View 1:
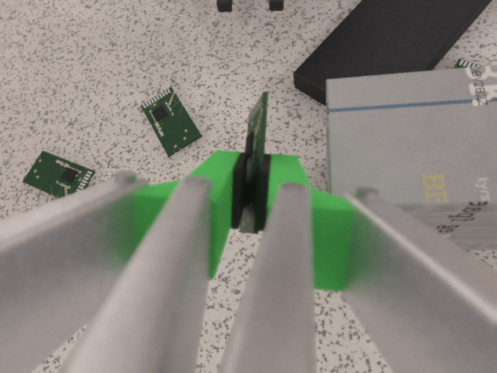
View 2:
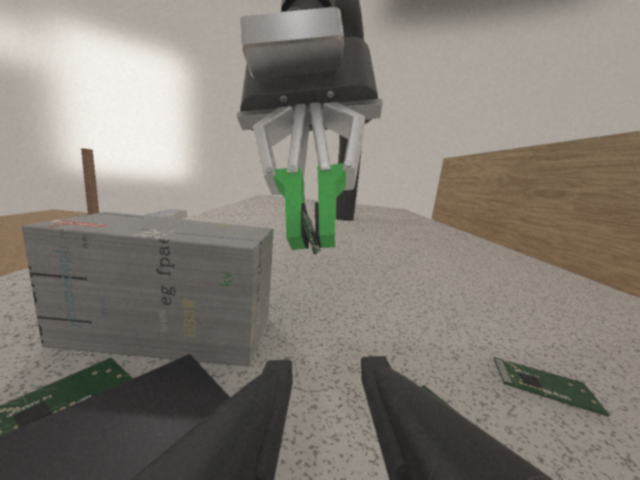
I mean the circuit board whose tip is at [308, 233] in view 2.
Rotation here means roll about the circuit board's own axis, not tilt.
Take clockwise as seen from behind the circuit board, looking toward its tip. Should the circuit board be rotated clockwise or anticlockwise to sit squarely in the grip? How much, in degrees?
Anticlockwise, 15°

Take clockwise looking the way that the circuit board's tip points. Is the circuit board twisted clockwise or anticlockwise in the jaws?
Clockwise
